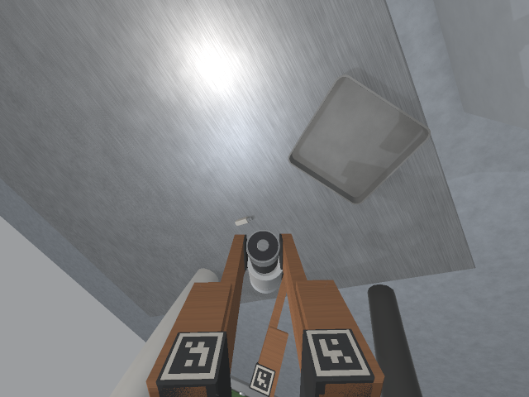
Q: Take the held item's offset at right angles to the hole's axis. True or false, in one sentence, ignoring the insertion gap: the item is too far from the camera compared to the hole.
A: False, it is not too far from the camera.
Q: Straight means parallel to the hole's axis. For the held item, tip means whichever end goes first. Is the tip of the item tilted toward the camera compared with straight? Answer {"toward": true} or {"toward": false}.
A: {"toward": false}
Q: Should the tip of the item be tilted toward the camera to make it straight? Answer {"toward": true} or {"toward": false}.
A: {"toward": true}
